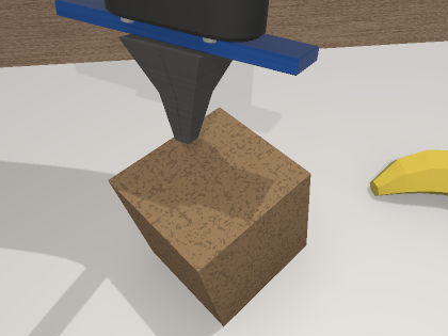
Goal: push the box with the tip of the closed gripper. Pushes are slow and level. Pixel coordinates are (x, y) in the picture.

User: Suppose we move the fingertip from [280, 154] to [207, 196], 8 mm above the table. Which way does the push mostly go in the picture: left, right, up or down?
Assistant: left

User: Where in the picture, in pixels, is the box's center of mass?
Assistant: [221, 217]

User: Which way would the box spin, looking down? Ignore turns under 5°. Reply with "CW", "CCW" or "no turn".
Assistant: CCW
